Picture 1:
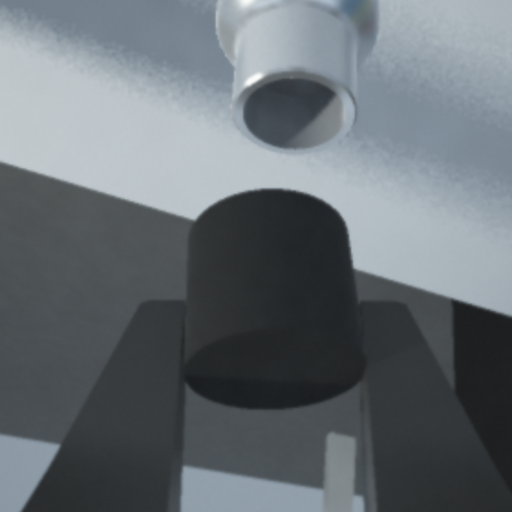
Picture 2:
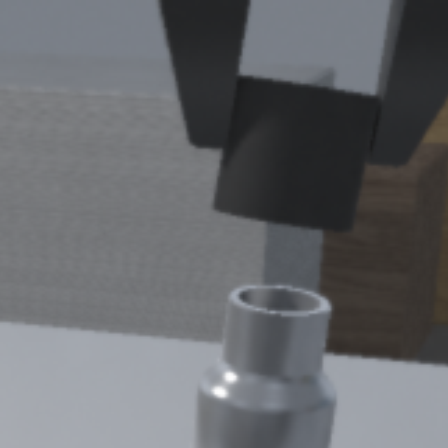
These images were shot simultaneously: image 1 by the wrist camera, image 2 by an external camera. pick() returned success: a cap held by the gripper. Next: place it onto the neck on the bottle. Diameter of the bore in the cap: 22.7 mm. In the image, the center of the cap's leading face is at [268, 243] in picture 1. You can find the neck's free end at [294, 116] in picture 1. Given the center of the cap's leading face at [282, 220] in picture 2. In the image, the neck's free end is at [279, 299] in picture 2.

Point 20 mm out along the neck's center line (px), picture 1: [290, 221]
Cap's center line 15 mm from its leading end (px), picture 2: [297, 139]
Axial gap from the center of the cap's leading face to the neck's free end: 1.84 cm
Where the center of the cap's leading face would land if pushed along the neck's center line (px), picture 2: [269, 313]
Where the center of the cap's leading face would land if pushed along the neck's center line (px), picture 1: [272, 154]
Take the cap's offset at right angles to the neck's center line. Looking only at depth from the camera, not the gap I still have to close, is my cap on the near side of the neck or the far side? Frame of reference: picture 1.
It's on the far side.
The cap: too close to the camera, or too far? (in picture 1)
Too far
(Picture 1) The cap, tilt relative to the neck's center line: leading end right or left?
Left
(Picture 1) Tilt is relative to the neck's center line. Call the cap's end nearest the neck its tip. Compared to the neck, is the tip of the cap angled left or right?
Left.
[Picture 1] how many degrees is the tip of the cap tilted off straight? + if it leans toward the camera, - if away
-9.7°
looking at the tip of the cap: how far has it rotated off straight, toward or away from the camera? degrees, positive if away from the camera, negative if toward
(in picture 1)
+9.7°
